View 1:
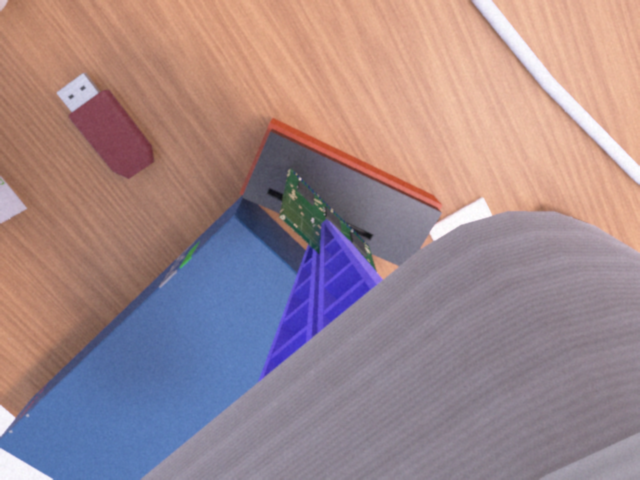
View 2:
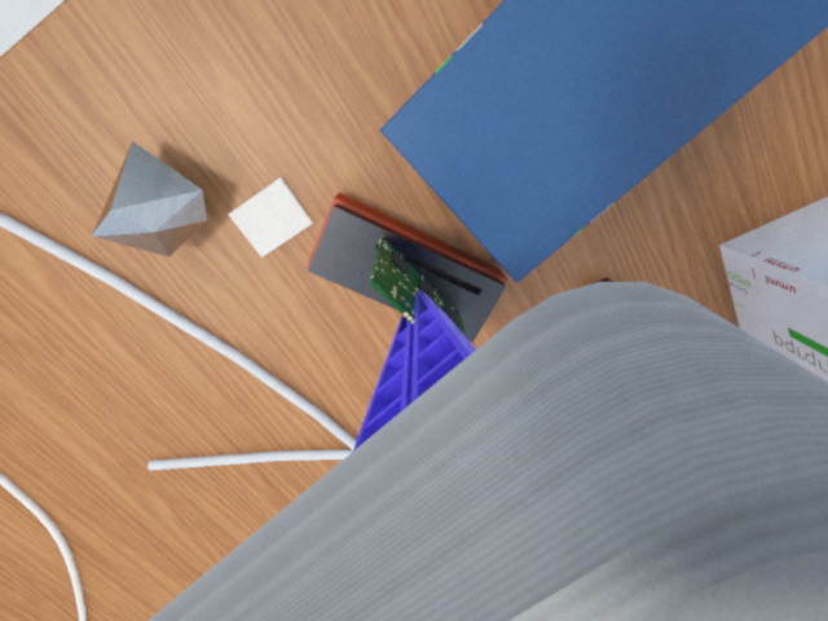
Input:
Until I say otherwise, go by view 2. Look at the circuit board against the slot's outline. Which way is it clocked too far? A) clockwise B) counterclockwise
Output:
A

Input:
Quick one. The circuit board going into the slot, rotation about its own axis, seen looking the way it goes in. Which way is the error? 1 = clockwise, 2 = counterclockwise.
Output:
1

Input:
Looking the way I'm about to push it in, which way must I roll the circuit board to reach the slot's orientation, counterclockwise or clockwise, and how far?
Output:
Counterclockwise, 20°.

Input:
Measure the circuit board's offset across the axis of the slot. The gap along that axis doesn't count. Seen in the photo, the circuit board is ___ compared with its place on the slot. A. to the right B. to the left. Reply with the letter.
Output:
B

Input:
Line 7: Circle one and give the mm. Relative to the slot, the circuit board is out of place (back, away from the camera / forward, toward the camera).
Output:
Back, away from the camera, 2 mm

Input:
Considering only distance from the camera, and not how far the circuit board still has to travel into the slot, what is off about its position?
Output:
It is too far from the camera

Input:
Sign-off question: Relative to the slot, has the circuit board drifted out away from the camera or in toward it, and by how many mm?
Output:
Out away from the camera, 2 mm
